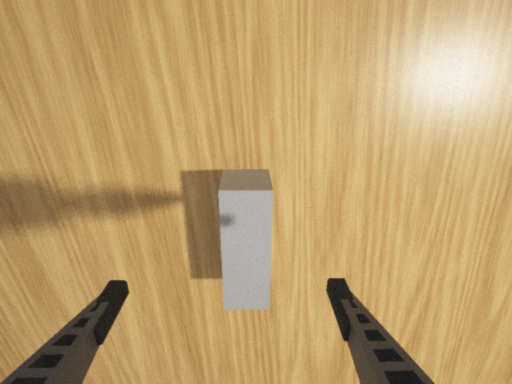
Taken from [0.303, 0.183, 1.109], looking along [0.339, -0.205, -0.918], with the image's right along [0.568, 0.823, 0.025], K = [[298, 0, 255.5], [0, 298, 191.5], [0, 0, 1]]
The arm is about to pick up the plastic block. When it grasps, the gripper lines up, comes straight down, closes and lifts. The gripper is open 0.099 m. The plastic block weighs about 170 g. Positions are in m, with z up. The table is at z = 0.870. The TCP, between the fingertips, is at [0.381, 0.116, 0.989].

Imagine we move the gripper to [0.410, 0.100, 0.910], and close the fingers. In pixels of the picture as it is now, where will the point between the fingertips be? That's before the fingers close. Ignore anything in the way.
[240, 249]

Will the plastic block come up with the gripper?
Yes.
